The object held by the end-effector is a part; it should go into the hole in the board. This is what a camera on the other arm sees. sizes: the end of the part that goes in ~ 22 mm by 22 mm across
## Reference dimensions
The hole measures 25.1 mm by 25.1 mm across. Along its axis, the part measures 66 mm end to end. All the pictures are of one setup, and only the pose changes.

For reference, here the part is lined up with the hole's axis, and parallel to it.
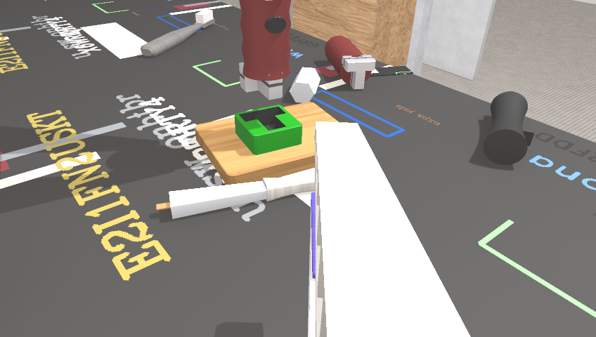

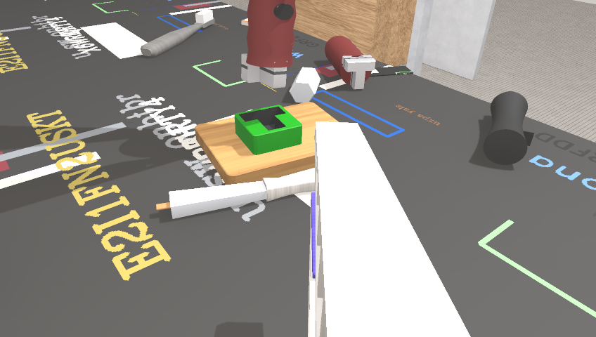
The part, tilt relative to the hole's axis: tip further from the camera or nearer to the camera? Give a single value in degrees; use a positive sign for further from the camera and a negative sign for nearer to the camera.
-8
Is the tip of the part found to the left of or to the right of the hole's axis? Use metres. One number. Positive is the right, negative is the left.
0.0009
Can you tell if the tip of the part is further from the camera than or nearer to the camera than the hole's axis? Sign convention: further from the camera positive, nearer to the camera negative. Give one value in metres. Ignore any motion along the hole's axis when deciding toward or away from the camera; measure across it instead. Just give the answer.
0.0043
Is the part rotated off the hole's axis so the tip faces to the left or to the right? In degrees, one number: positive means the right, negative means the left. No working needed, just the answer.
-3

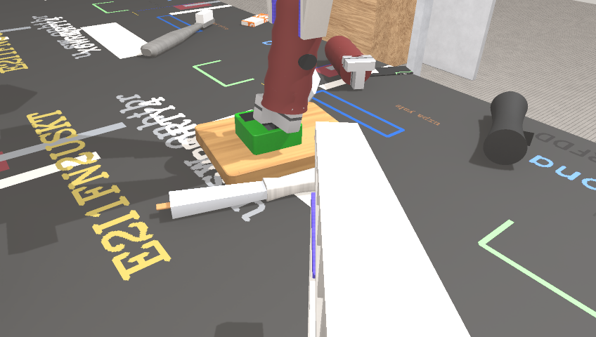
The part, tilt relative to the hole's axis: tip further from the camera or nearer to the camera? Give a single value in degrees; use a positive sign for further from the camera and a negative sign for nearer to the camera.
-5
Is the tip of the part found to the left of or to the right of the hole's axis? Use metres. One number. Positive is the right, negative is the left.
0.0072
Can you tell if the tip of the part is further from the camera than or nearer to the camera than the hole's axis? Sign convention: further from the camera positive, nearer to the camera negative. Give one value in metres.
-0.0104
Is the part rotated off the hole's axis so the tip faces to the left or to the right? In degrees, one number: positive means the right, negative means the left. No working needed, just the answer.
-10

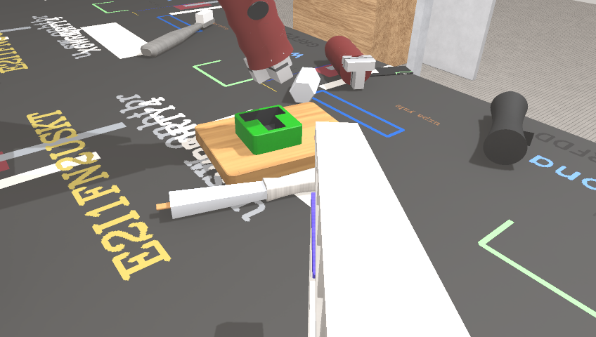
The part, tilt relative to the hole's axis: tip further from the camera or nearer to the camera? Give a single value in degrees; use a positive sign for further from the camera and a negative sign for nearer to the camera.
2
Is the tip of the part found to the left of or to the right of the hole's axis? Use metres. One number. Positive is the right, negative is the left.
0.0063
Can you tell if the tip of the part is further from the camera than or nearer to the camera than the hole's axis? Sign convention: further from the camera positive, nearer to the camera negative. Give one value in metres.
0.0037
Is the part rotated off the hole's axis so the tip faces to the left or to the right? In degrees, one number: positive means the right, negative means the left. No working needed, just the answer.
22

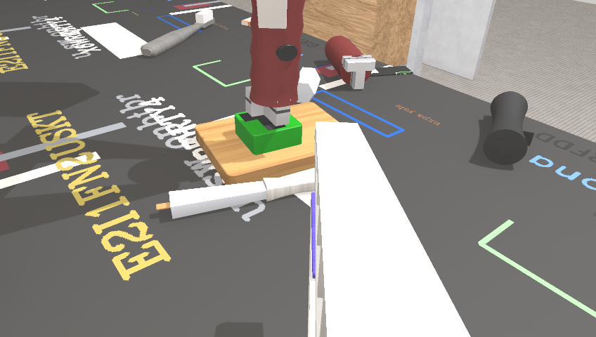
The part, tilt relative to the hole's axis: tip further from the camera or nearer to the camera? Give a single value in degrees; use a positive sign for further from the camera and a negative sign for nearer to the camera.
0
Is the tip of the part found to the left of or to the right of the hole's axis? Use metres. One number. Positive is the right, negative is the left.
0.0029
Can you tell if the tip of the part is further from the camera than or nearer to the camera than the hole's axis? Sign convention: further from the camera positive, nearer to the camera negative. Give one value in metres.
-0.0116
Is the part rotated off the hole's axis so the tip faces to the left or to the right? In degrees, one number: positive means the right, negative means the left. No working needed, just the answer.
-3

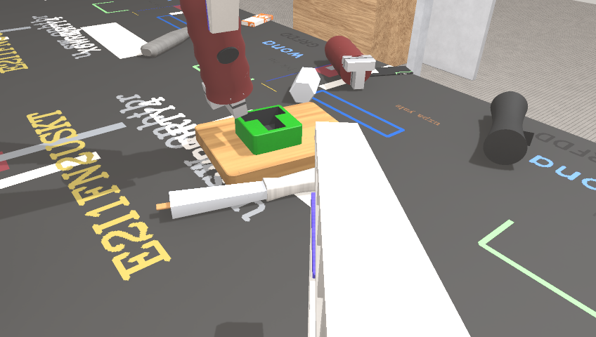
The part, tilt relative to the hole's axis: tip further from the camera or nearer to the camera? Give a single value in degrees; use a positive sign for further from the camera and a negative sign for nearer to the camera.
13
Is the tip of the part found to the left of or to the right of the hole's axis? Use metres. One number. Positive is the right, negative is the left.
-0.0185
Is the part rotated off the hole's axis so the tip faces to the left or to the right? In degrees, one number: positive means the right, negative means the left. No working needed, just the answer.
7

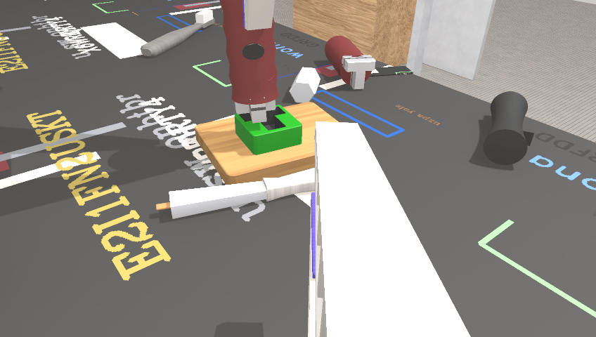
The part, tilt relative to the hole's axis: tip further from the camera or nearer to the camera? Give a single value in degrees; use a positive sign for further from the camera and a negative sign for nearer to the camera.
-2
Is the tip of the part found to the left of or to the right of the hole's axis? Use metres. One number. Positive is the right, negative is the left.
-0.0058
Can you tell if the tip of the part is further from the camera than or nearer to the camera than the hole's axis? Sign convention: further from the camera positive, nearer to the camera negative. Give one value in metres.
-0.0024
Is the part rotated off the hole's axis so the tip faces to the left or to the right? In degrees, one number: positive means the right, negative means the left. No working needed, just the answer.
3
